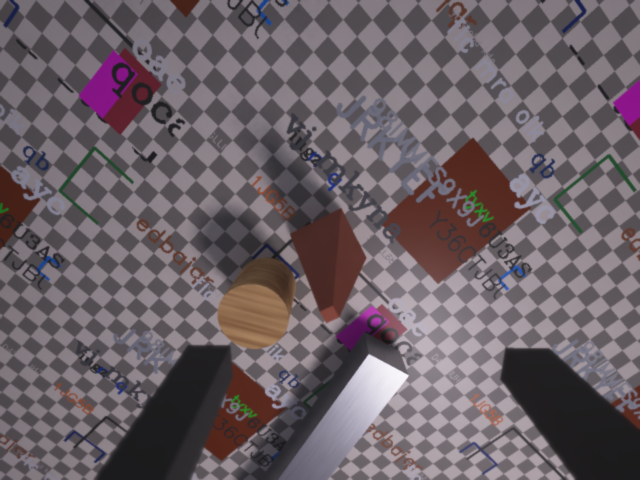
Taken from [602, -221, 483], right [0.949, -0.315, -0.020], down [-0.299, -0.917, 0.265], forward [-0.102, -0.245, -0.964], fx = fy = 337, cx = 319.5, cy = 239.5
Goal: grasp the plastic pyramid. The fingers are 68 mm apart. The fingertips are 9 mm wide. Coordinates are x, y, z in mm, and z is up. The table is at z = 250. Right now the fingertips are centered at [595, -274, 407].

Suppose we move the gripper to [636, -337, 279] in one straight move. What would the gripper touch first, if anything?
The plastic pyramid

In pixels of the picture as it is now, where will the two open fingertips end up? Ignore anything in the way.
[378, 304] and [482, 305]

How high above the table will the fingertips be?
29 mm

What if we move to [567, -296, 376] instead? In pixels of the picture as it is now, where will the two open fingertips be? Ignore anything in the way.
[207, 376] and [390, 378]

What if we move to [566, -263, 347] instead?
[197, 270] and [355, 271]
